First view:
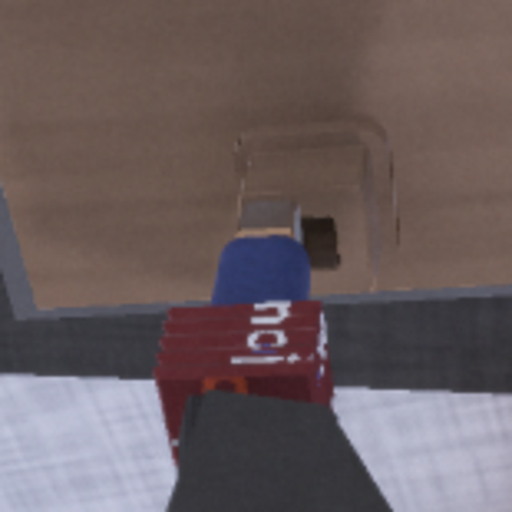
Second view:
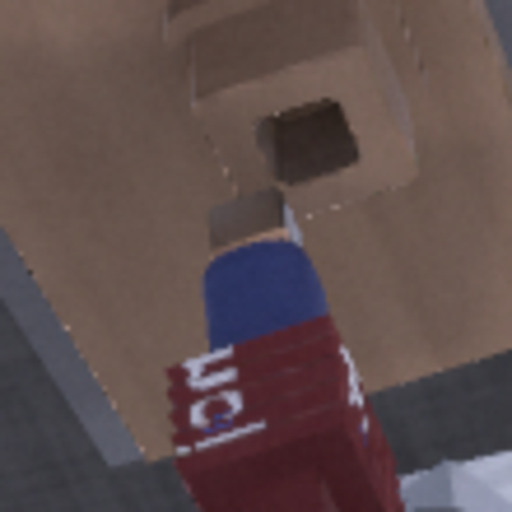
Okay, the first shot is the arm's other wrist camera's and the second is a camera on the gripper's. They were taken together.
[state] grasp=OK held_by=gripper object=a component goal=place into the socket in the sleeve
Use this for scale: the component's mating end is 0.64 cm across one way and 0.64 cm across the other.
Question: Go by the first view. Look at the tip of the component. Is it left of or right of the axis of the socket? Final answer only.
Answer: left
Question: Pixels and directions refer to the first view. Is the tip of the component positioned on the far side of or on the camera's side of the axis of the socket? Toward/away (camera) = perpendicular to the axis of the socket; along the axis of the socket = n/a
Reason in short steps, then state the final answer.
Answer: The first view: tip at (272, 223), socket at (306, 244)
The second view: tip at (254, 225), socket at (307, 144)
Let g be the gap along the axis, d the offset away from the first view's camera, and s the offset to the right in the first view
s ≈ -4.4 mm
In the first view it looks -1.4 mm out along the axis: 0.54 g + 0.84 d + 0.02 s = -1.4
In the second view it looks -4.9 mm across the axis (right is positive): 1.0 d + 0.08 s = -4.9
Solving: g = 4.6 mm, d = -4.5 mm
So: camera's side
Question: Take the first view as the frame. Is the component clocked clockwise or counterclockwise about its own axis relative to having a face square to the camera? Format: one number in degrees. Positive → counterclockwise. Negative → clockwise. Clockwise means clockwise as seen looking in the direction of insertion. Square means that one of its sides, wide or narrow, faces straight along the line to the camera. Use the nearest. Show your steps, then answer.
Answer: Across its tip, its midline runs from (245, 225) to (300, 222)
Square to the camera, that would run from (245, 219) to (300, 228)
So it's rolled about 15° counterclockwise
So: 15
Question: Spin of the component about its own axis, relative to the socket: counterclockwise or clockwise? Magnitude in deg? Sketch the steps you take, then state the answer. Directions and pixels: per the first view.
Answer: Across its tip, its midline runs from (245, 225) to (300, 222)
Matched to the socket, that would run from (245, 226) to (300, 221)
So it's rolled about 2° clockwise
So: clockwise, 2°
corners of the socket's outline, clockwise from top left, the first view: (271, 219), (333, 216), (341, 269), (280, 272)
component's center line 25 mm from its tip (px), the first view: (250, 361)
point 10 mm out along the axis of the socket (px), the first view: (295, 291)
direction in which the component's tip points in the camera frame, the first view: [0.10, -0.66, 0.75]
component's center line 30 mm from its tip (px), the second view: (291, 475)
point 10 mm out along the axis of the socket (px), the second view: (315, 224)
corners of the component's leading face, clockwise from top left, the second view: (203, 208), (278, 182), (304, 242), (231, 267)
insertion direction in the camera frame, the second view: [-0.07, -0.73, 0.68]
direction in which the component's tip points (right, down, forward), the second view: [-0.11, -0.68, 0.72]
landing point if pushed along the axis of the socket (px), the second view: (251, 189)
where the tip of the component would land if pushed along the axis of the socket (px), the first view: (278, 203)
